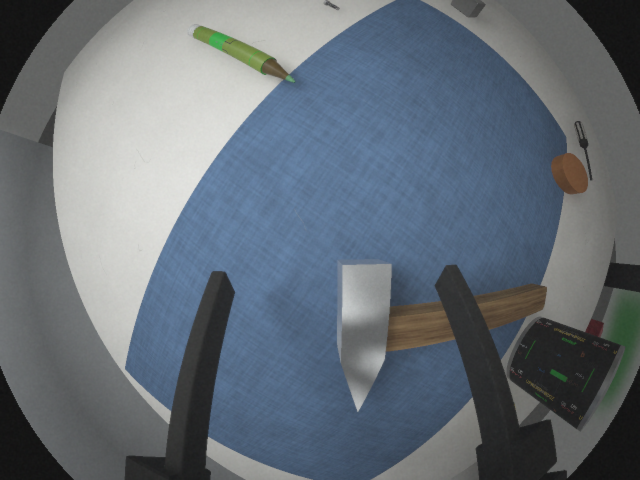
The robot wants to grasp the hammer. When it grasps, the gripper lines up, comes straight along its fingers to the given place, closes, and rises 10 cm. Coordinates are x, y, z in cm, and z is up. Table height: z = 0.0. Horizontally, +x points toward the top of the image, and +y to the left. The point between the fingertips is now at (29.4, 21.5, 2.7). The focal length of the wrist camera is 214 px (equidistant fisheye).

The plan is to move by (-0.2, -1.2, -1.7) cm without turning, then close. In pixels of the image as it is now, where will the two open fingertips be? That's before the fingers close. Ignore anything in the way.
(264, 279) and (439, 272)

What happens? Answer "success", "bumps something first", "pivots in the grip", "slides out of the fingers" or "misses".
success

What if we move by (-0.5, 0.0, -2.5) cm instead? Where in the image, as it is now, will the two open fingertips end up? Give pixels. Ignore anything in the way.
(248, 281) and (417, 276)
